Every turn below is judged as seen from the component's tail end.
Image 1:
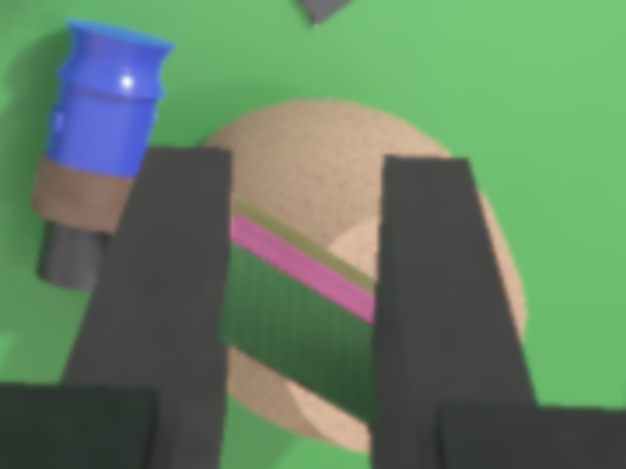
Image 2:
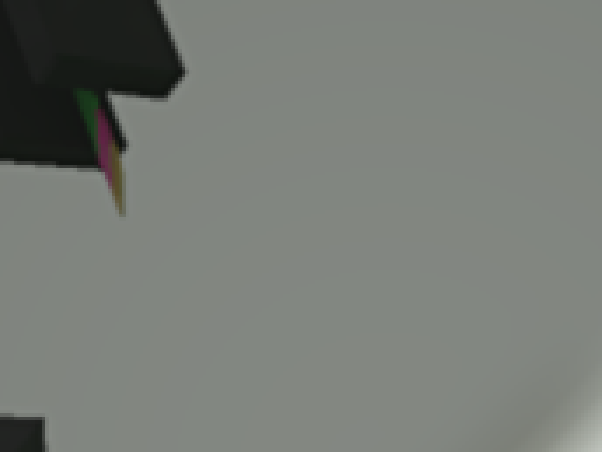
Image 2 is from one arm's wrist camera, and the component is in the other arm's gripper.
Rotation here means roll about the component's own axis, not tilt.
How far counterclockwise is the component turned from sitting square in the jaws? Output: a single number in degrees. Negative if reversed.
-31.1

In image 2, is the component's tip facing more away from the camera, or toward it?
toward
